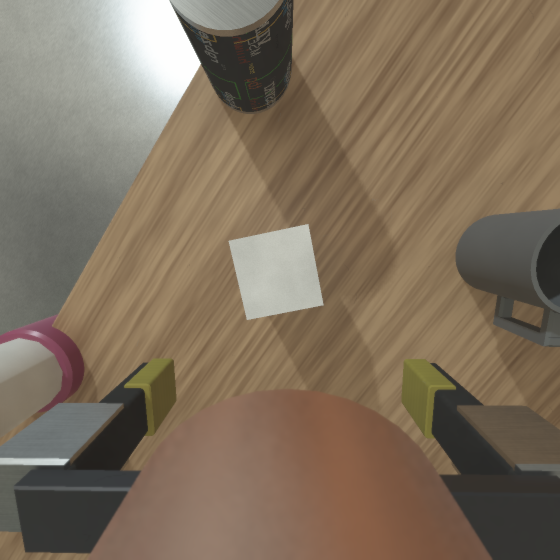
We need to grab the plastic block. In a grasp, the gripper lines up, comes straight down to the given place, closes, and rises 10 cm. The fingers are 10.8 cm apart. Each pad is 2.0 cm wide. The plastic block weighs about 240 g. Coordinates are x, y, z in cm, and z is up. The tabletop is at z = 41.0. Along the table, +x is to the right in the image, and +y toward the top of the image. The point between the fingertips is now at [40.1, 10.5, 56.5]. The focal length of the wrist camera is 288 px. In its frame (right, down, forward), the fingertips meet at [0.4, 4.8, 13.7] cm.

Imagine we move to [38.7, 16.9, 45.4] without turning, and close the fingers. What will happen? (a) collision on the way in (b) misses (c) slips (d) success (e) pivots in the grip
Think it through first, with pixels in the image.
Open fingertips: [205, 240] and [336, 239]
Their height above the table: 4.4 cm
Way in: clear.
The fingers overlap it by 3.5 cm from their tips.
Width at the pads: 6.0 cm
Once gripped, the pads press on it about 5° from head-on.
Weight: about 240 g
Center of mass: [278, 267], 2.5 cm horizontally from the middle of where it's gripped
The pads can hold that.
Answer: d

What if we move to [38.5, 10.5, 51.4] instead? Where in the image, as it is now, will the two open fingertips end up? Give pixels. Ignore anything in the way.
[181, 340] and [345, 340]

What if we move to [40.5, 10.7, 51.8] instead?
[210, 340] and [379, 340]

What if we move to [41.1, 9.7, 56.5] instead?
[196, 396] and [422, 397]

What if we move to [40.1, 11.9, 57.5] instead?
[165, 361] and [413, 361]
